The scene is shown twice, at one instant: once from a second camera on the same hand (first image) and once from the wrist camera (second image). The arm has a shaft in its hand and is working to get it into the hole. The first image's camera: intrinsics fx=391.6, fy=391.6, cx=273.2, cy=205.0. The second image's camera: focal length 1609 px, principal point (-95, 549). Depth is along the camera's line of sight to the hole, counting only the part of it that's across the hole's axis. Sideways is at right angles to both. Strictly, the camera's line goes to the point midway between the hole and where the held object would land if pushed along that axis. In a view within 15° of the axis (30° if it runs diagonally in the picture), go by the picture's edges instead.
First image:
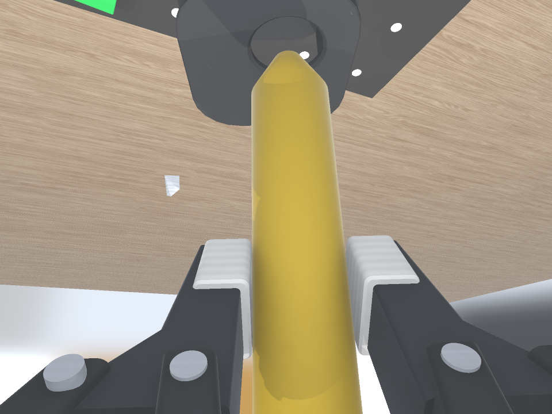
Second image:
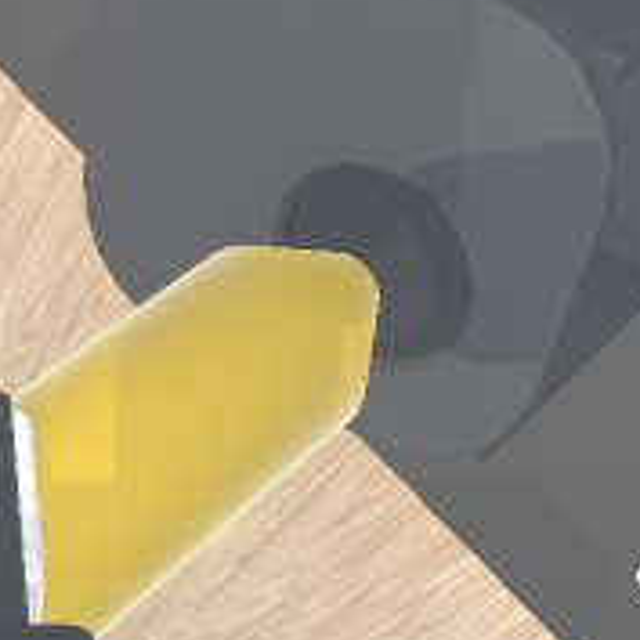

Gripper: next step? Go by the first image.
It's lined up and straight, so slide it straight in.
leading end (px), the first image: (287, 61)
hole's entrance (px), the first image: (287, 49)
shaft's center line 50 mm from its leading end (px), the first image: (297, 228)
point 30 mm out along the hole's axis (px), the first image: (292, 138)
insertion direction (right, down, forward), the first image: [-0.03, -0.91, 0.41]
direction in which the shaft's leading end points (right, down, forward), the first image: [-0.03, -0.91, 0.41]
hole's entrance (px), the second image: (367, 270)
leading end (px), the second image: (343, 289)
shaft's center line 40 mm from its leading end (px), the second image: (84, 491)
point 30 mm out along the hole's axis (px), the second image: (185, 413)
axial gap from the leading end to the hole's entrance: 4.2 mm
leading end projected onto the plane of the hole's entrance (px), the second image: (367, 270)
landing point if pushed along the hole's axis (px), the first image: (287, 49)
